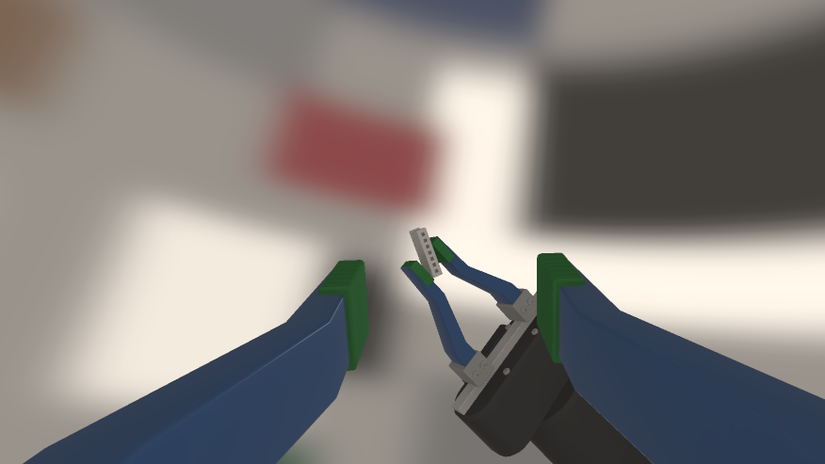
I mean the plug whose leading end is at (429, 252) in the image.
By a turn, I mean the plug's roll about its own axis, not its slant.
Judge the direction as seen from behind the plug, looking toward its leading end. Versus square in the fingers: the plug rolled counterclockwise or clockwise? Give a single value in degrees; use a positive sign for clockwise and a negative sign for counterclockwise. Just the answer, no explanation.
-24
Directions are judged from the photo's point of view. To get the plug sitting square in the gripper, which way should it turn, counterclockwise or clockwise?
counterclockwise
